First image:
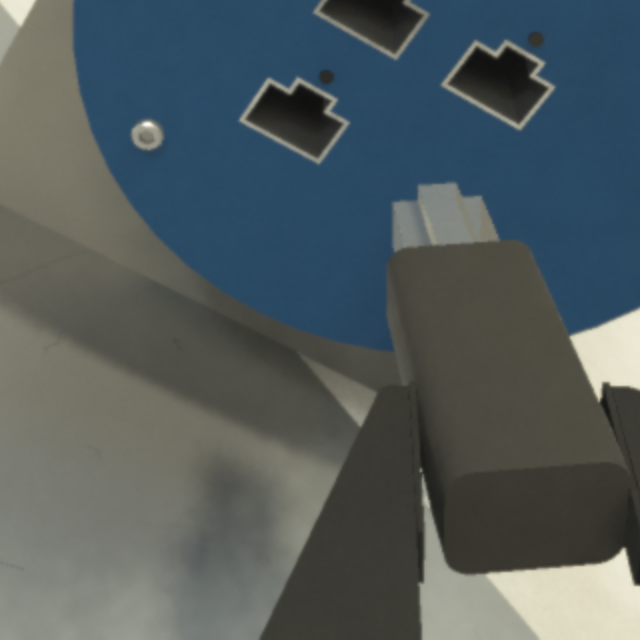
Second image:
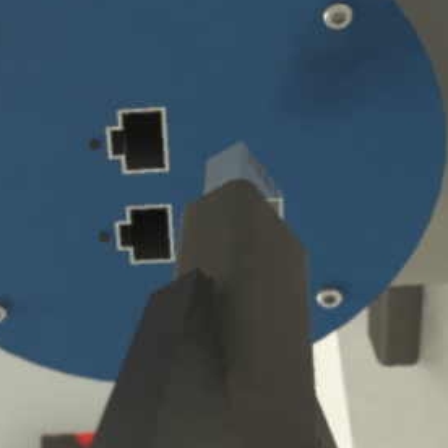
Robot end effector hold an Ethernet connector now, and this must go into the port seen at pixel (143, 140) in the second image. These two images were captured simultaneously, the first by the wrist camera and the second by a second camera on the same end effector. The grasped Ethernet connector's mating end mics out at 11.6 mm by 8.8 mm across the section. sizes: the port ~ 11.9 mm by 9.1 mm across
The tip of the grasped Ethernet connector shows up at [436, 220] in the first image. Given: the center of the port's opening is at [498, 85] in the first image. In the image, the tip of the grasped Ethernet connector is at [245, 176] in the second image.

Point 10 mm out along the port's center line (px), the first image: [506, 124]
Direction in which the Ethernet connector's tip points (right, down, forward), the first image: [-0.07, -0.38, 0.92]
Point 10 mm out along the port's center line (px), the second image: [145, 174]
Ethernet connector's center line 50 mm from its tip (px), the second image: [239, 416]
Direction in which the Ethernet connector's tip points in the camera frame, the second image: [0.18, -0.42, 0.89]
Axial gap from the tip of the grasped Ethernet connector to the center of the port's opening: 12.0 mm
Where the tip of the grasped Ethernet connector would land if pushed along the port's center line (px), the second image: [236, 135]
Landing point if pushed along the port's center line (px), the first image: [431, 169]
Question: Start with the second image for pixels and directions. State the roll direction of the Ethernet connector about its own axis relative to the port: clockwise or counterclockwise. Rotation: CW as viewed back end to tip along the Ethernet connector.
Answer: Counterclockwise
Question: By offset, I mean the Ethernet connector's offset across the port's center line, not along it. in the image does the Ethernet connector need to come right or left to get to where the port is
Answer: left
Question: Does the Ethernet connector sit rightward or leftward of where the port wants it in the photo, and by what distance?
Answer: Rightward, 15.9 mm
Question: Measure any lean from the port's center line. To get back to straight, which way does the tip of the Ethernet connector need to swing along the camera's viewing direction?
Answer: Toward the camera
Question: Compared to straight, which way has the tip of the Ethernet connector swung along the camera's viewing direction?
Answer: Away from the camera
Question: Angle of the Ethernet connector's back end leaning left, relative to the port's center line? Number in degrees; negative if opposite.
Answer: 7
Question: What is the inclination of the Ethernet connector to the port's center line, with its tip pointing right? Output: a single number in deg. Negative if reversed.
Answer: 7
